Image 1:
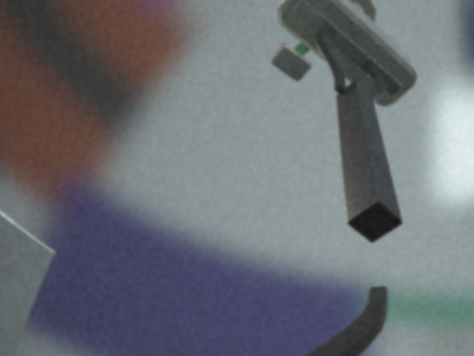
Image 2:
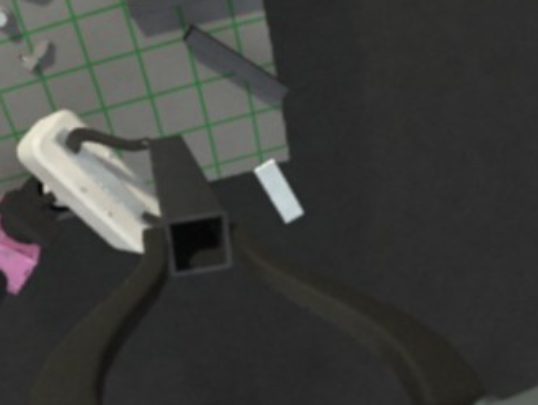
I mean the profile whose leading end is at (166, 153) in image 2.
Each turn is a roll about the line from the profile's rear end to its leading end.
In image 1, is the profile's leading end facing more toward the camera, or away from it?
toward

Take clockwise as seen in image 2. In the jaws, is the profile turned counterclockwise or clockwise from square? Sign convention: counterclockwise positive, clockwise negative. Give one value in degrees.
7.0

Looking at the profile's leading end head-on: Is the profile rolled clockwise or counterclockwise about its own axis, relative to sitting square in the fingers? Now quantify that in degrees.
clockwise, 7.0 deg

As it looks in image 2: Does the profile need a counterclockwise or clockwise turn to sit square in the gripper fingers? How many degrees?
clockwise, 7.0 deg

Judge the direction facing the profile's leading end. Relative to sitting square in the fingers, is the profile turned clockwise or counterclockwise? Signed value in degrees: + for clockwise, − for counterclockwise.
7.0
